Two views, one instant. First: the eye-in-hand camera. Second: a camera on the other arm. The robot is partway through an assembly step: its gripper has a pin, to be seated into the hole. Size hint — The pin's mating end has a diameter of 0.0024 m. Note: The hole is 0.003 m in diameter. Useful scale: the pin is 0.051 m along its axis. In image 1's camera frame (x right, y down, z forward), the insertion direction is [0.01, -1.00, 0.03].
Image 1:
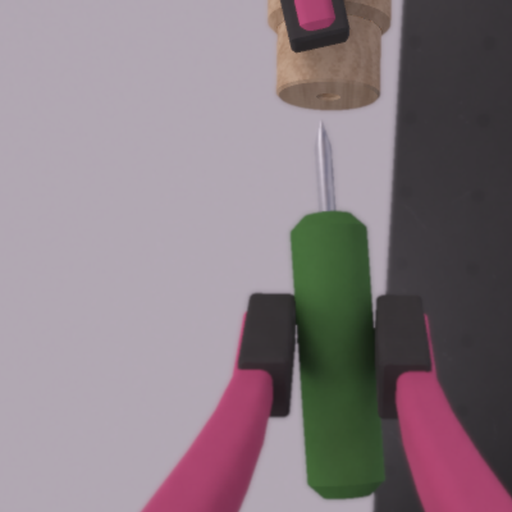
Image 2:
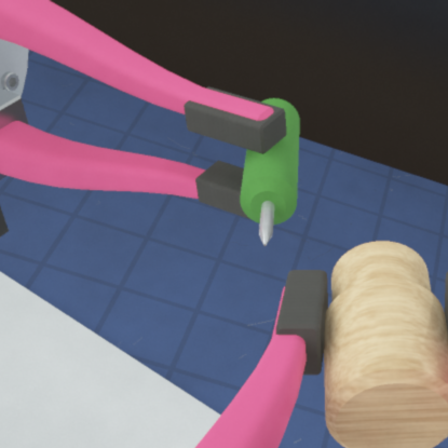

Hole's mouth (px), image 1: (328, 96)
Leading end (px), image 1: (320, 120)
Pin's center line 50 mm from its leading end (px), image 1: (346, 491)
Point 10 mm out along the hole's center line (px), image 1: (327, 161)
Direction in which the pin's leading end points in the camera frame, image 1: [-0.07, -1.00, 0.02]
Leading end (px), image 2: (264, 245)
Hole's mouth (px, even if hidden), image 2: (379, 277)
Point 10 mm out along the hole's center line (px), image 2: (376, 241)
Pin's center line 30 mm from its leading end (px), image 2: (271, 162)
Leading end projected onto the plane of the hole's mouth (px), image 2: (263, 278)
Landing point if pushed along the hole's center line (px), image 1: (321, 55)
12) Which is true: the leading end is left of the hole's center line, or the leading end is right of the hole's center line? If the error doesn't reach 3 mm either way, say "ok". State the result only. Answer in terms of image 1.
ok
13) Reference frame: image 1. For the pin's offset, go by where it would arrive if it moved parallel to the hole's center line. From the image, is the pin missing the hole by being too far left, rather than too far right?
Yes
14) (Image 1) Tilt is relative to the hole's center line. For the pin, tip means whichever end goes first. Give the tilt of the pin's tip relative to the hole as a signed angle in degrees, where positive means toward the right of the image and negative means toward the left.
-5°
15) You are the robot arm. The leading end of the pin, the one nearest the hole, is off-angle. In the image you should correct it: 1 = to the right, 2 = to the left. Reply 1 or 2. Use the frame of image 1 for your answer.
1
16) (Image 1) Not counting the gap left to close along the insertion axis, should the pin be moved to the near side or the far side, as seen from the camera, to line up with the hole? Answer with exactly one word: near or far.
far
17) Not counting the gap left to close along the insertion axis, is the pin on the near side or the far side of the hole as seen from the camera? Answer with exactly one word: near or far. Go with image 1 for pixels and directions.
near
